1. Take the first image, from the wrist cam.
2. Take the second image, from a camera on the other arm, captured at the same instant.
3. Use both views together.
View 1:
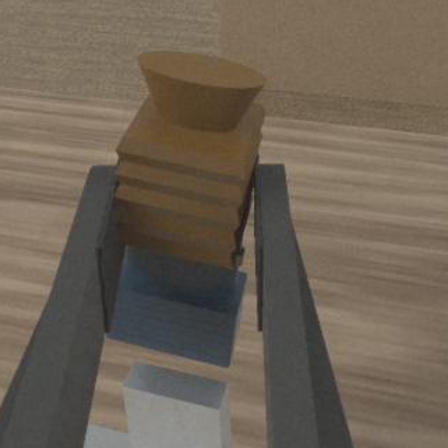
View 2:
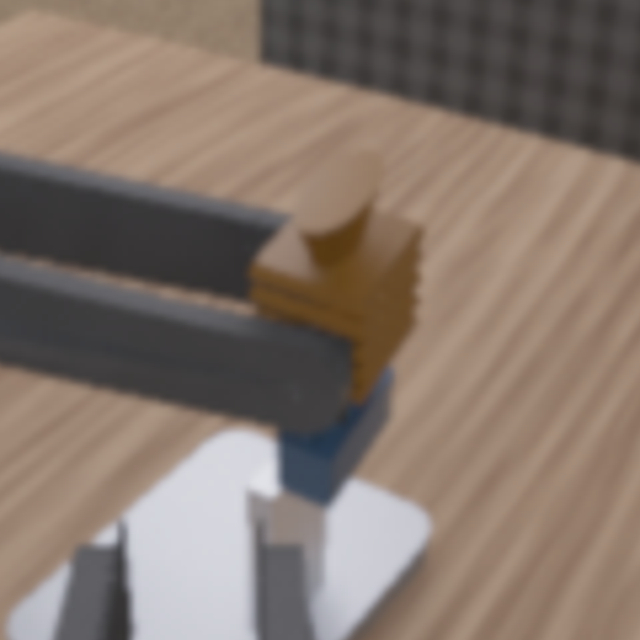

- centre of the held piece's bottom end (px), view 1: (174, 331)
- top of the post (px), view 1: (174, 384)
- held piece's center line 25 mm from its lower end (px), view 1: (183, 241)
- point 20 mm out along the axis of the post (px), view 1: (167, 314)
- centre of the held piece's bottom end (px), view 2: (334, 452)
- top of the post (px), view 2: (289, 462)
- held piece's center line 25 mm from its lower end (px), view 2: (336, 365)
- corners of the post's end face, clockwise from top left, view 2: (245, 485), (305, 429), (330, 440), (272, 497)
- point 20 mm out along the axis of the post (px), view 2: (290, 384)
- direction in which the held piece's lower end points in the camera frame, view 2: [0.03, 0.76, 0.66]
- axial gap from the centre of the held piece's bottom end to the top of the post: 4.6 mm
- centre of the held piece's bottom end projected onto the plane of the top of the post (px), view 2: (334, 470)
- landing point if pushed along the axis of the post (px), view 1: (175, 346)

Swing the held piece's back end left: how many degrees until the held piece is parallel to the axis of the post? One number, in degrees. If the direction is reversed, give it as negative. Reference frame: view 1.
+8.8

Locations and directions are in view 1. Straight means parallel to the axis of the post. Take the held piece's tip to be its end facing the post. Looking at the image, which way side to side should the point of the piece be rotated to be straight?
Right

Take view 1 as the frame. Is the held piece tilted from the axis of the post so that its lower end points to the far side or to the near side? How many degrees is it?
0.1 degrees to the near side

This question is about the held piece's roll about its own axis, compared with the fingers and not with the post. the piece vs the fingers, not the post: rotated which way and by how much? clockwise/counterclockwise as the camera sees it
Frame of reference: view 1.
clockwise, 11.6°

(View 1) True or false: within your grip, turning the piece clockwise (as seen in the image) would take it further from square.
True

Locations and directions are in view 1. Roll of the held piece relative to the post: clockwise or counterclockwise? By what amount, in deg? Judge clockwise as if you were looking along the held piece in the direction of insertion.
5.0 degrees counterclockwise

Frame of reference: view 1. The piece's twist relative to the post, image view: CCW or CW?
CCW

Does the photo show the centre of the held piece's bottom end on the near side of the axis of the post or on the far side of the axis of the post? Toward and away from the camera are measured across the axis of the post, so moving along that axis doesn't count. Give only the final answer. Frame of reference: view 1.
far side

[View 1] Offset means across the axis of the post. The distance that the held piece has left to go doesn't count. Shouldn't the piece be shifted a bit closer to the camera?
Yes

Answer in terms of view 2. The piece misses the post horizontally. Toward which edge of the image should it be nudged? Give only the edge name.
left

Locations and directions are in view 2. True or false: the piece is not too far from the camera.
True
